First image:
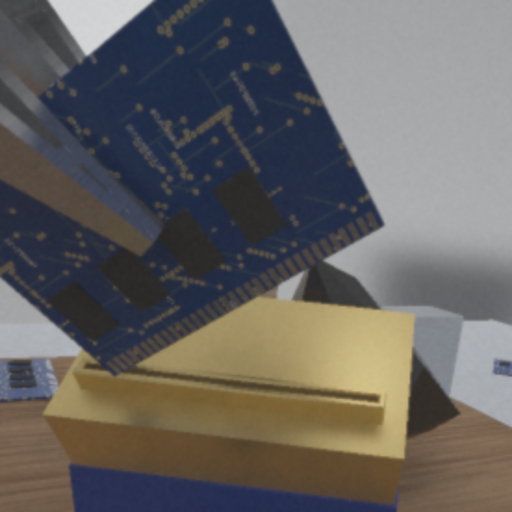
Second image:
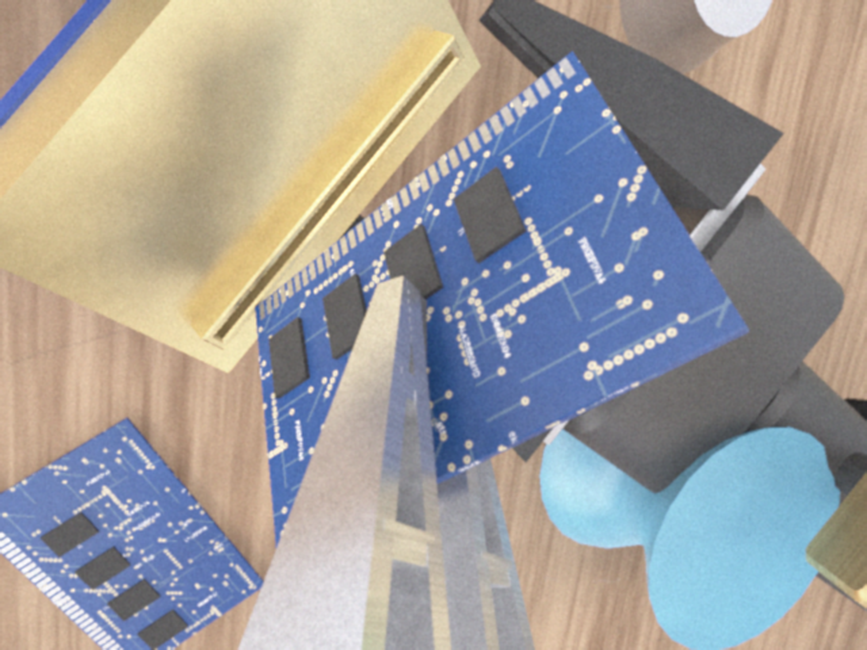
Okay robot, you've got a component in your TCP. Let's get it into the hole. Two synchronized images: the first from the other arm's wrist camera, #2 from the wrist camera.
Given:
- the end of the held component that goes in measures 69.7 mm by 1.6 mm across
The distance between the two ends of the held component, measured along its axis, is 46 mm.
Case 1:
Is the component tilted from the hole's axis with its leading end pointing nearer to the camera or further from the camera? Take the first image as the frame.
Nearer

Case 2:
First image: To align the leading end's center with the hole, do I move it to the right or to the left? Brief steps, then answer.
Leading end at (236, 307), hole at (229, 381)
Gap along the axis ≈ 17.7 mm
Pushed straight in, it lands at (245, 368)
Its miss has a component of 18.6 px to the right
Scale that way ≈ 4.3 px/mm
Offset = 18.6 / 4.3 = 4.3 mm
Final answer: Left

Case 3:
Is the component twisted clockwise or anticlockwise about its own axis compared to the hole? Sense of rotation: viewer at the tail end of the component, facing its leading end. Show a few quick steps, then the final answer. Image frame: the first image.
Across its leading end, its midline runs from (119, 372) to (378, 227)
Matched to the hole, that would run from (128, 352) to (379, 247)
So it's rolled about 12° anticlockwise
Final answer: Anticlockwise

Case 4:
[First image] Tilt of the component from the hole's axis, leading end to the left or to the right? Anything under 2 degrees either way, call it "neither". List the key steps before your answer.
Leading end at (236, 307)
30 mm back along its center line: (131, 178)
If it were straight, that would be at (215, 160)
The difference has a component of 87.8 px to the left
At about 5.99 px/mm, that's 87.8 / 5.99 = 14.7 mm
Its tail end leans asin(14.7 / 30) = 29° that way, so its leading end points to the right
Final answer: Right

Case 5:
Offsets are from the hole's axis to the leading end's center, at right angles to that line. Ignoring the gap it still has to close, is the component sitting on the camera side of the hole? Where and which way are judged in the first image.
No

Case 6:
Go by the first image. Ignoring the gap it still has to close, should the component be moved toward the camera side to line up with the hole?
Yes

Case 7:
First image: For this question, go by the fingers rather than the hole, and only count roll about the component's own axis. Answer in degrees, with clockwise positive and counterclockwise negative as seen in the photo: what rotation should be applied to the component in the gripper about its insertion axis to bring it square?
+10°
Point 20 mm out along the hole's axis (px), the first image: (216, 311)
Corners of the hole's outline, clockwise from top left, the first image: (89, 361), (374, 395), (374, 401), (85, 367)
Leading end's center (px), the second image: (391, 201)
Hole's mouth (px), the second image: (338, 194)
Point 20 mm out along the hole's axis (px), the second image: (402, 235)
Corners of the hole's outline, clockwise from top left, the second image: (449, 53), (453, 62), (226, 336), (218, 332)
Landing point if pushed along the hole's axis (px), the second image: (333, 167)

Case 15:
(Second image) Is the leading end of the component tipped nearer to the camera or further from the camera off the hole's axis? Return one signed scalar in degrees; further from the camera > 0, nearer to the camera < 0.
6

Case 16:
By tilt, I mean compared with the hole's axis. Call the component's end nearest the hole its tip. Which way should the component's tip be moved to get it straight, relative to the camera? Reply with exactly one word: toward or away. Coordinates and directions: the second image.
toward

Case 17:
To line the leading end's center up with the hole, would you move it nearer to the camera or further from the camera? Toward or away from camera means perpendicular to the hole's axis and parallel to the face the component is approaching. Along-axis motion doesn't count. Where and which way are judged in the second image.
Further

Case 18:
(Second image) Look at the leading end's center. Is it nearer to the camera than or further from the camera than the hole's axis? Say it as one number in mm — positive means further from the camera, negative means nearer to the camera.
-4.1
